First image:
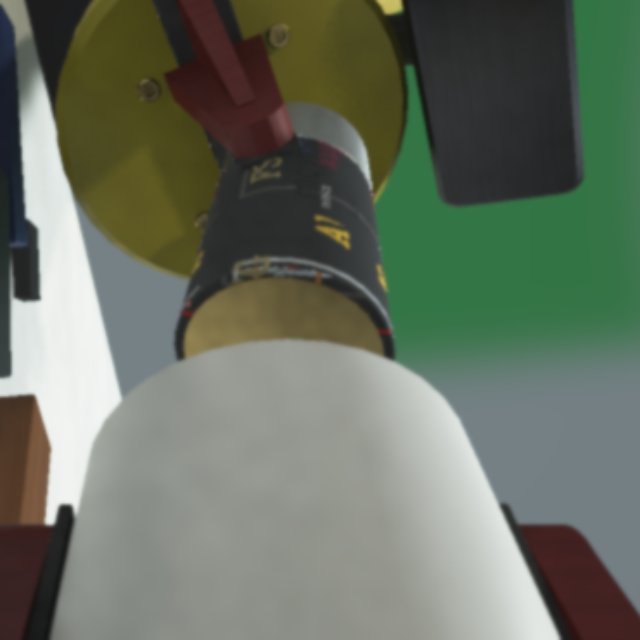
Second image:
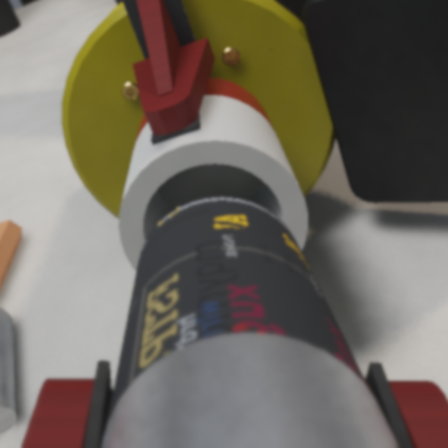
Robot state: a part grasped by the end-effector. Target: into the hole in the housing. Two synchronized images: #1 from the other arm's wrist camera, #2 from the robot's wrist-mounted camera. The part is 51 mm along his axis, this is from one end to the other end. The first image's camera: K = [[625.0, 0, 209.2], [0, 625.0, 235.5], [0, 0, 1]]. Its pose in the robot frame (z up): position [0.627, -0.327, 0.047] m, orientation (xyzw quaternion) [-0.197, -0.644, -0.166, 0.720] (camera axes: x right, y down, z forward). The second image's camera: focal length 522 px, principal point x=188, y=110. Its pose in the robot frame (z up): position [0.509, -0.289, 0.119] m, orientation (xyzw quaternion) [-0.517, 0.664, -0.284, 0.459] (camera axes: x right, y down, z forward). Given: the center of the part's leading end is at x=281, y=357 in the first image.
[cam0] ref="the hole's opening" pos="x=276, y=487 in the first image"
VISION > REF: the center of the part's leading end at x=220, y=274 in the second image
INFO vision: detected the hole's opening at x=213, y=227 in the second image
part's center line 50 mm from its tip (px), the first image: x=295, y=168
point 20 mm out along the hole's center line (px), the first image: x=261, y=349
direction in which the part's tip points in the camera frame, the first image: [-0.15, 0.54, -0.83]
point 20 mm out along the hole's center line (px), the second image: x=220, y=298
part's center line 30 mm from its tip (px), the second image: x=240, y=420
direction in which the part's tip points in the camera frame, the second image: [-0.01, -0.18, 0.98]
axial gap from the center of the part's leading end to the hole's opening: 17.4 mm
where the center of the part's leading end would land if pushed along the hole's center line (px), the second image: x=214, y=216
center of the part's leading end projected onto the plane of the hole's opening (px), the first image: x=300, y=481

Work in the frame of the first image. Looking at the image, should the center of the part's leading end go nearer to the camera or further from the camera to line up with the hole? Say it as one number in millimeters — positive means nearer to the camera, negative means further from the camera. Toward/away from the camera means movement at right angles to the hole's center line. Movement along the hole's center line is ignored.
-0.6

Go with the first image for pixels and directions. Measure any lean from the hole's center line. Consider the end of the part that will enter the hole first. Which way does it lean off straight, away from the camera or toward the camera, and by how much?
Away from the camera, 1.7°

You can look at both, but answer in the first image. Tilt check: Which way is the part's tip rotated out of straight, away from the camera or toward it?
The tip is rotated 1.7° away from the camera.

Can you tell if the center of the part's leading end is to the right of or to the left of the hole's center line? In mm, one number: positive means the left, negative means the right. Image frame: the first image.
-2.3

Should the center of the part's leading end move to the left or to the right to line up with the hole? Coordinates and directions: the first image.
left

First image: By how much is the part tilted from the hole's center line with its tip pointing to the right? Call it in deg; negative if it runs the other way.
-8.7

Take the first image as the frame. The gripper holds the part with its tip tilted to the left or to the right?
The tip is tilted to the left.

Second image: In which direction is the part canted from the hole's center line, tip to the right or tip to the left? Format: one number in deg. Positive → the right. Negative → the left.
-0.9

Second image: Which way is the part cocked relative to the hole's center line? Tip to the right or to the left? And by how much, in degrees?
left, 0.9 degrees
